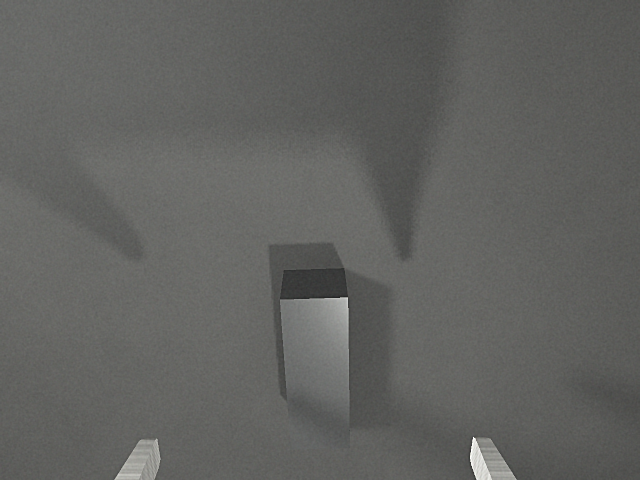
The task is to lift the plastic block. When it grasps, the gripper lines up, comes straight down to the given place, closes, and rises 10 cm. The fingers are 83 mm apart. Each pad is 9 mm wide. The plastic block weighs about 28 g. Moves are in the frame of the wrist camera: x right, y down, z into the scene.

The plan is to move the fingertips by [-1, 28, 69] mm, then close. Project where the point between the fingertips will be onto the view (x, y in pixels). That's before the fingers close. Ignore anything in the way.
[315, 445]

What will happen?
The fingers miss it, and close on air.

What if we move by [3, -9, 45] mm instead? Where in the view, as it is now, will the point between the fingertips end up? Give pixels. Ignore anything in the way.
[324, 369]

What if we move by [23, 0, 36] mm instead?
[385, 403]
